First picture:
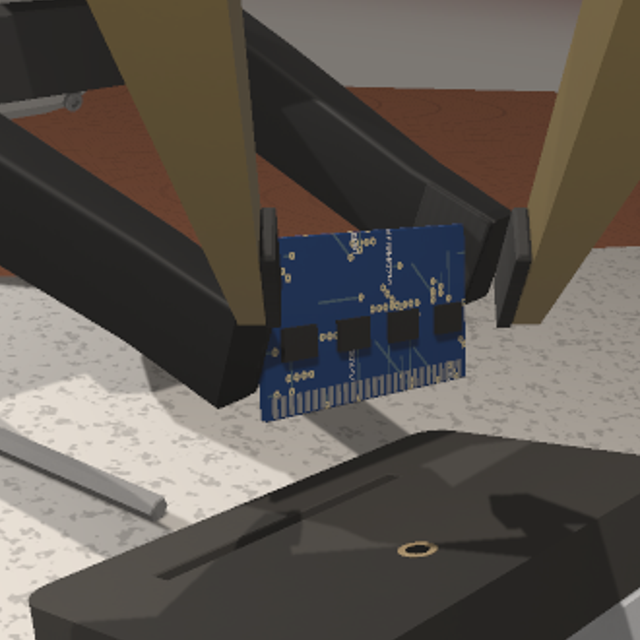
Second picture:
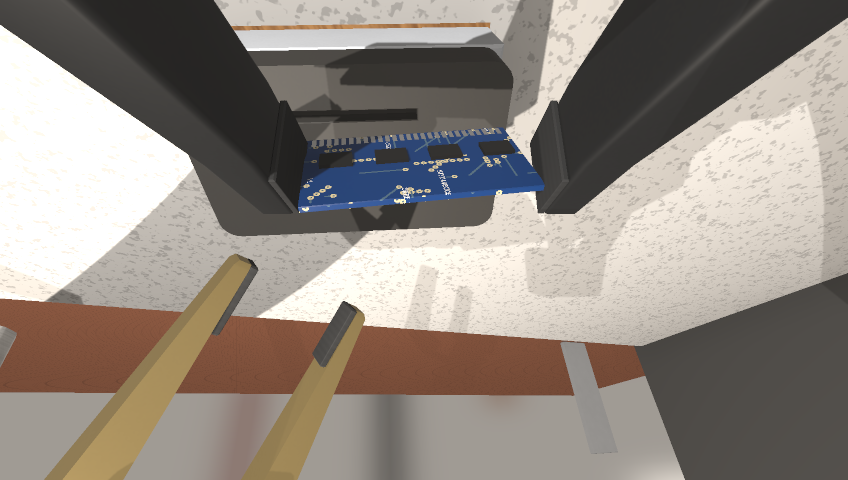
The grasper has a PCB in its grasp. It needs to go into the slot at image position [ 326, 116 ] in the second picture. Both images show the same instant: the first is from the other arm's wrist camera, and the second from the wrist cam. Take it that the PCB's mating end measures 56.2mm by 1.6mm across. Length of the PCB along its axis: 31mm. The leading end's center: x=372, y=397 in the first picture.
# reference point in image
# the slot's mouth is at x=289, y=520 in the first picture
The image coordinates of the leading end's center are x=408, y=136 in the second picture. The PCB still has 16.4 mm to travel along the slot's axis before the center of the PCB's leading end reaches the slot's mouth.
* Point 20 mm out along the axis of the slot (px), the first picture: x=275, y=412
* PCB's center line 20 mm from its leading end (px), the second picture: x=419, y=172
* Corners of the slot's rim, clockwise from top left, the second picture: x=230, y=113, x=417, y=108, x=417, y=119, x=234, y=124
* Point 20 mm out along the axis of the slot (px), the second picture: x=317, y=145
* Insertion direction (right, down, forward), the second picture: [-0.07, -0.66, 0.75]
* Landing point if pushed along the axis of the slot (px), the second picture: x=405, y=113
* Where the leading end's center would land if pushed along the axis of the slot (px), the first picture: x=380, y=479
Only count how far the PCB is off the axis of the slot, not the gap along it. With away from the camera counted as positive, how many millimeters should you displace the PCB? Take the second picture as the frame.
5 mm
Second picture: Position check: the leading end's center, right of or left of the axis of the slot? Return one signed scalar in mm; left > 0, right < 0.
-25
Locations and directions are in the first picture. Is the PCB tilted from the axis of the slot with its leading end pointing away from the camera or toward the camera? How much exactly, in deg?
Toward, 3°
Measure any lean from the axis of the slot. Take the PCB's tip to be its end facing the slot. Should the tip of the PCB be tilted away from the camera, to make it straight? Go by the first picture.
Yes
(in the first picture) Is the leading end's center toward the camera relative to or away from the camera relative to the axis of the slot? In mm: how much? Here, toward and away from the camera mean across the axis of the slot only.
Away, 18 mm
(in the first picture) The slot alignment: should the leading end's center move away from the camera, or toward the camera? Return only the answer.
Toward
